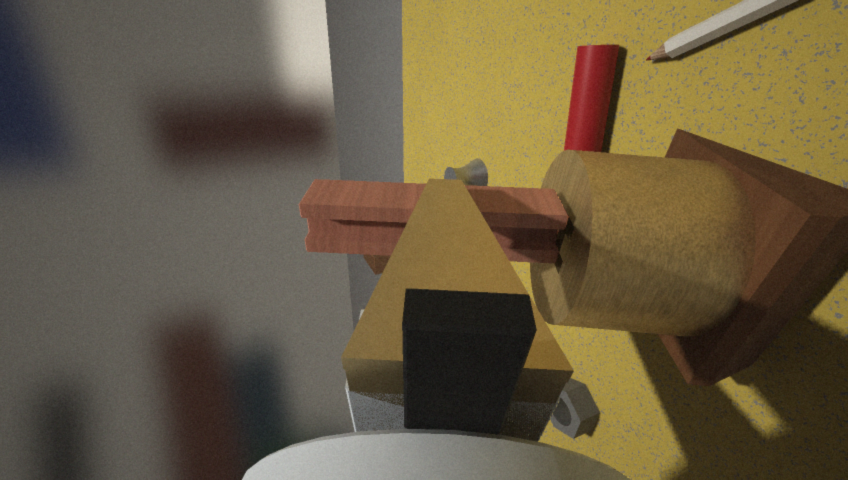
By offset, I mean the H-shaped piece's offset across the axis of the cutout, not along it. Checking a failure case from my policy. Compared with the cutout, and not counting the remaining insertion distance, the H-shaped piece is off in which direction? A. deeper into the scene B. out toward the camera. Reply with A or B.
B
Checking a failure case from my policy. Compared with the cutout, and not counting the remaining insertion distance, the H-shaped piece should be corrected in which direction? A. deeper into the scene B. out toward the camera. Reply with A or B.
A
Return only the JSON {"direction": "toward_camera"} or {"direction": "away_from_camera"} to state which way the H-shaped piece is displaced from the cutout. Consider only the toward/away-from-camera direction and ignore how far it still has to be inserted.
{"direction": "toward_camera"}
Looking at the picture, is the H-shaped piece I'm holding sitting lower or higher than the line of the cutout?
higher
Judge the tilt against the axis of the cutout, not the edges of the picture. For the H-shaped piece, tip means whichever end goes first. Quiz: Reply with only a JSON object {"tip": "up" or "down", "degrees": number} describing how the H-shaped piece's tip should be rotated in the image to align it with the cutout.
{"tip": "down", "degrees": 2}
